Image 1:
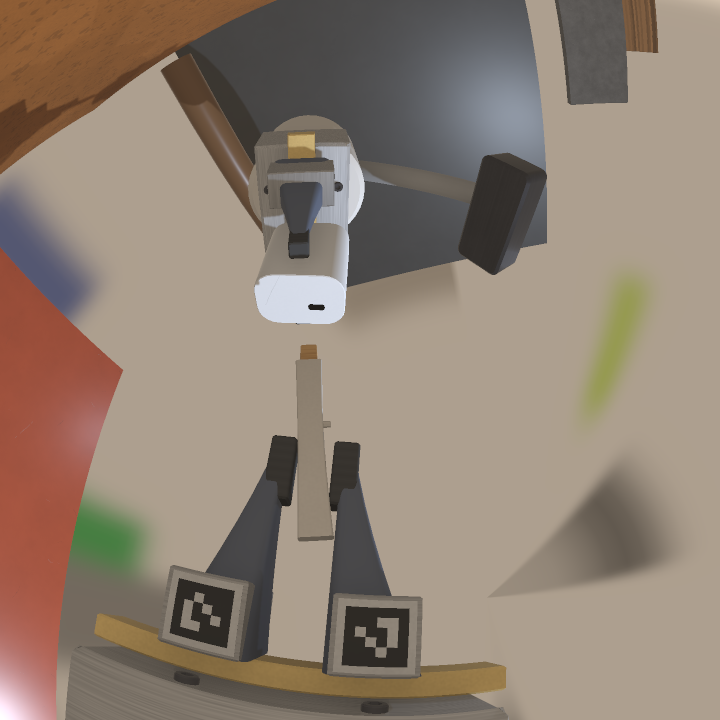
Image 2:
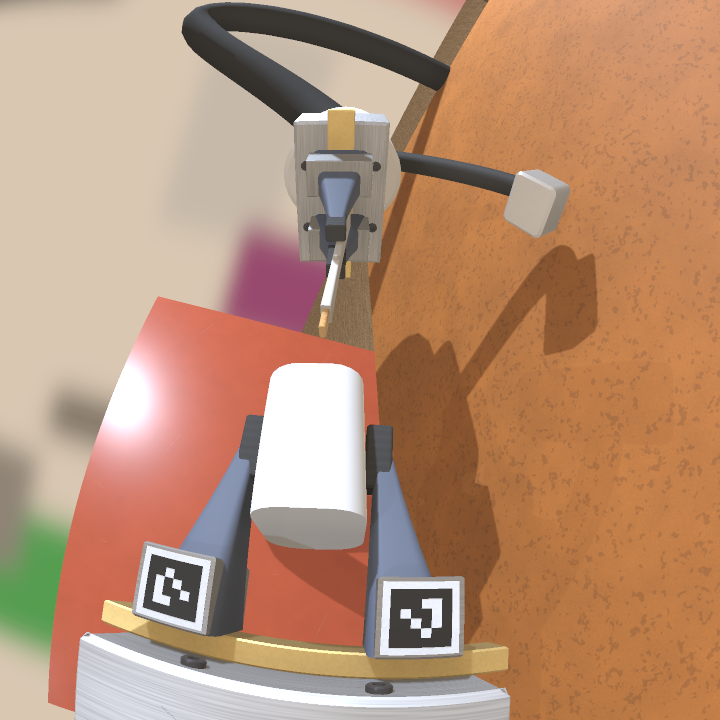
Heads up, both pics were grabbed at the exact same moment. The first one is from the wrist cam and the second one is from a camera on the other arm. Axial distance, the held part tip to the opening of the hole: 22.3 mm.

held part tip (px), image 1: (308, 346)
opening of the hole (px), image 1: (316, 307)
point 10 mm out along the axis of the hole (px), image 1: (313, 326)
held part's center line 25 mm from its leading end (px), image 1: (309, 408)
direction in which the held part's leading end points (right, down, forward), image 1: [-0.11, -0.71, 0.69]
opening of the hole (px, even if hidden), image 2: (306, 389)
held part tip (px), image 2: (322, 332)
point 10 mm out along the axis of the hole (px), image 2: (309, 361)
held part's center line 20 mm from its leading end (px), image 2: (331, 287)
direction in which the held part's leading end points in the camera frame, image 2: [-0.09, 0.81, -0.58]
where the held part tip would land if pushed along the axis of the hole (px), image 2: (317, 390)
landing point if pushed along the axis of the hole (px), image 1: (315, 301)

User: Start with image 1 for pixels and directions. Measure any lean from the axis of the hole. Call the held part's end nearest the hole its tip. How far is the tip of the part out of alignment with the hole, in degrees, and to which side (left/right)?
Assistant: 6 degrees, left

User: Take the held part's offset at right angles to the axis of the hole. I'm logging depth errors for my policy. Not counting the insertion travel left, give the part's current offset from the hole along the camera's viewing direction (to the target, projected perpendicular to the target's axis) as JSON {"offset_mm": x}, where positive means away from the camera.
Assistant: {"offset_mm": -3.0}

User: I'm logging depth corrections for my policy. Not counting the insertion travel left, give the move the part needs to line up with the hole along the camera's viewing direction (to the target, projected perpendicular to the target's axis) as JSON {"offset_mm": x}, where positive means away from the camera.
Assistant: {"offset_mm": 3.0}

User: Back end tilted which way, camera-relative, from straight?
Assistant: Toward the camera.

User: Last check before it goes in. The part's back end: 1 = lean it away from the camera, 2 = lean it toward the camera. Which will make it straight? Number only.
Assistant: 1

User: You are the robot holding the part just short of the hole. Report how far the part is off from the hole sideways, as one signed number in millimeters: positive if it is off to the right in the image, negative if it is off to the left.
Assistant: -0.7 mm

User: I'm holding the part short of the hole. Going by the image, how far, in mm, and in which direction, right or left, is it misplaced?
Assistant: 0.7 mm, left

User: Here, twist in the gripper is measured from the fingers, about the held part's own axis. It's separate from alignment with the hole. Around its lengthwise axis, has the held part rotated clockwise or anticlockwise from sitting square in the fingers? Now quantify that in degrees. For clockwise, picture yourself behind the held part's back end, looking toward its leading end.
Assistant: 1° anticlockwise

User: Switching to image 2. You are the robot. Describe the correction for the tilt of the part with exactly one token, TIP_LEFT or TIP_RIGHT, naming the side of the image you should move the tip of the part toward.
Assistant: TIP_RIGHT

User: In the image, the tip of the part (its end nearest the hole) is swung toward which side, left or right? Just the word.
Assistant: left
